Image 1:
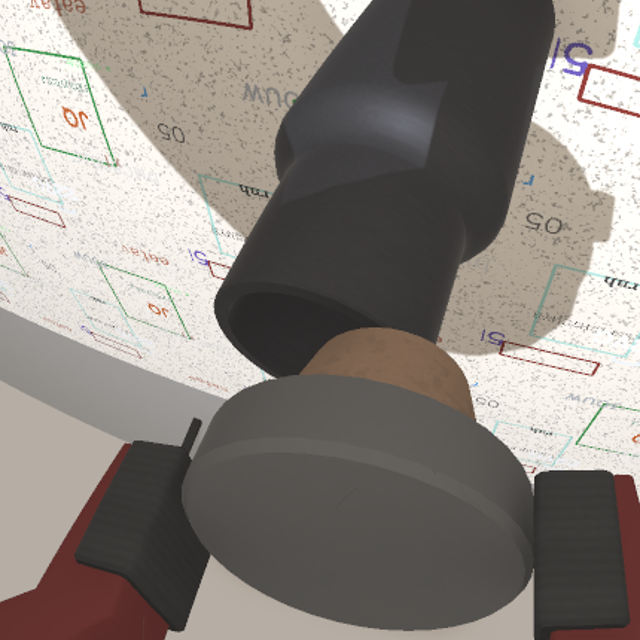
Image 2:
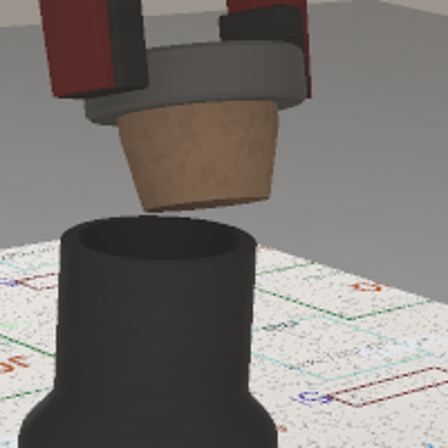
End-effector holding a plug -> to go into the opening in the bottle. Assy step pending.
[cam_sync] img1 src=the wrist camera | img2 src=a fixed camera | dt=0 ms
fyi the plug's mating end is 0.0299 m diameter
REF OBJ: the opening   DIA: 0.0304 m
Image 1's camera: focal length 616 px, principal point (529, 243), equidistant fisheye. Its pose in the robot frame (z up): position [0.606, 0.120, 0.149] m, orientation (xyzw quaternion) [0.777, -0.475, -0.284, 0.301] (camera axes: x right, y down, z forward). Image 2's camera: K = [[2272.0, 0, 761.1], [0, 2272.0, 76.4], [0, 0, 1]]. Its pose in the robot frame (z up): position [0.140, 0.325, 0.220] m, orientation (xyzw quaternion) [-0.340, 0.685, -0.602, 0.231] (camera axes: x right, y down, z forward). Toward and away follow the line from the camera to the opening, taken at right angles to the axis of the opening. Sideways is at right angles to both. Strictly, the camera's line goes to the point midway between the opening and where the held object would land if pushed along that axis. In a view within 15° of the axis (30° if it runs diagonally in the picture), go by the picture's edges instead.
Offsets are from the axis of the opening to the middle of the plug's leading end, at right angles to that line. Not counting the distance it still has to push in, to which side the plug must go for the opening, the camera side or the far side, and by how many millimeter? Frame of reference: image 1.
To the far side, 5.6 mm.
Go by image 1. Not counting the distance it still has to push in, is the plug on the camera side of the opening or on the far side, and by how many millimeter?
On the camera side, 5.6 mm.
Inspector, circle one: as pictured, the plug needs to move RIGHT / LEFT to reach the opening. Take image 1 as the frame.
Left
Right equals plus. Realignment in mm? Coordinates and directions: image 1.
-12.5 mm
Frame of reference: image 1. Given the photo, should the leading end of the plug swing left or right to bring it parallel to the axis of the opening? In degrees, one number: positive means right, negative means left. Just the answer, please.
1
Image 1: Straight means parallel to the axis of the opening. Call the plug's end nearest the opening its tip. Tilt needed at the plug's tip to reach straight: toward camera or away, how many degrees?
Toward, 20°
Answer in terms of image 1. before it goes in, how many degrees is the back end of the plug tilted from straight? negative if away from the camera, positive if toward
+20°
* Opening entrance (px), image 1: (315, 352)
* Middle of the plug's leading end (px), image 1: (389, 390)
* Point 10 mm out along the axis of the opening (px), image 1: (293, 408)
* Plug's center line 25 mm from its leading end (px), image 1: (356, 534)
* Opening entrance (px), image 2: (160, 238)
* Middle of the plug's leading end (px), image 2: (207, 204)
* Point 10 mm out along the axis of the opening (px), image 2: (162, 186)
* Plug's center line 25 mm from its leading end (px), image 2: (194, 76)
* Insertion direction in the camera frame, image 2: [-0.09, 0.98, 0.17]
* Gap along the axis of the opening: 4.1 mm
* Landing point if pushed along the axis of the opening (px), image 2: (206, 225)
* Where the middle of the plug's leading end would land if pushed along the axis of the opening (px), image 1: (397, 366)
